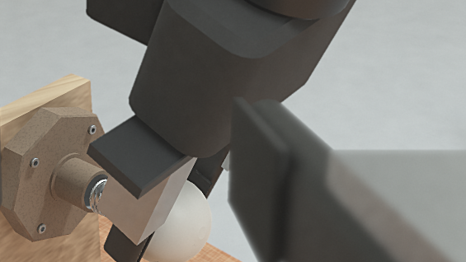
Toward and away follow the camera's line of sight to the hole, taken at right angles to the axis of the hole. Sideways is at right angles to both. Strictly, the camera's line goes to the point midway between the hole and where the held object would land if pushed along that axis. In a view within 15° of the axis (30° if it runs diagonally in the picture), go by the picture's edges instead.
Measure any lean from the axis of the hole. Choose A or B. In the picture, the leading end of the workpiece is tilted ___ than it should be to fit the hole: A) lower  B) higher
A
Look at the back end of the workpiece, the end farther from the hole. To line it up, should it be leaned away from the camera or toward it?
Away
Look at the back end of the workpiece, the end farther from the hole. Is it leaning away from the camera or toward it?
Toward it
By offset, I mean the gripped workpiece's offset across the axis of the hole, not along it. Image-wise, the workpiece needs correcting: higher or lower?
Higher
